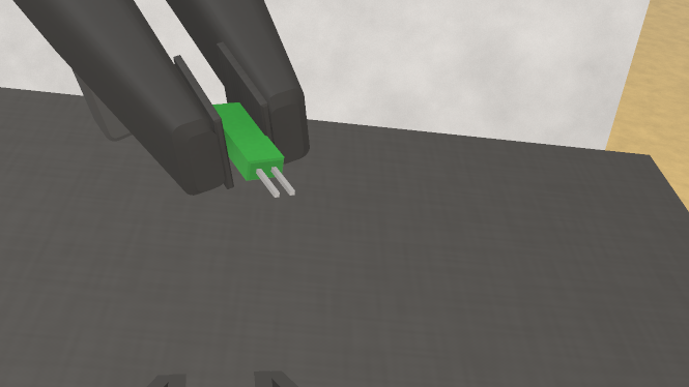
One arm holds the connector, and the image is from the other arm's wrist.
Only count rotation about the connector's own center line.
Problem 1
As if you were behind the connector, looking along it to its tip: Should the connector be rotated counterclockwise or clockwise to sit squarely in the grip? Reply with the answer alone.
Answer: clockwise
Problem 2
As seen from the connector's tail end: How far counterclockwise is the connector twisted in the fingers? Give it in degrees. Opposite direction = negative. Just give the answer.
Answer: 15
